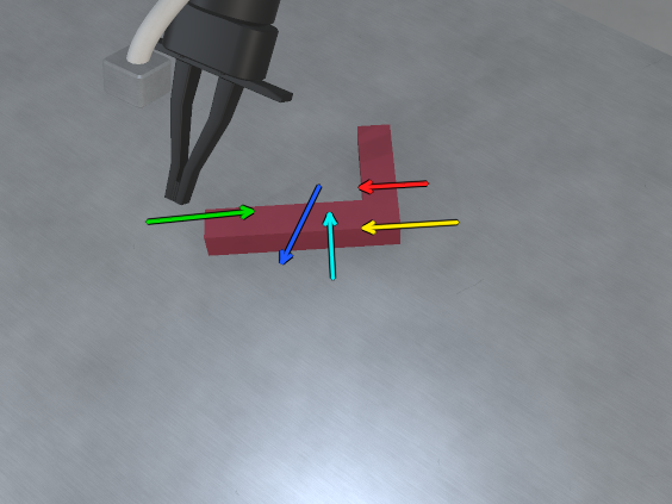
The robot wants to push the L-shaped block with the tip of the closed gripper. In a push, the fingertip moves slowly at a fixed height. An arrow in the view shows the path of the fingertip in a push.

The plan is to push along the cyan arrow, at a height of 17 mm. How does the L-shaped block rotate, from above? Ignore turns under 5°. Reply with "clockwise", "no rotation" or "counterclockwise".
no rotation
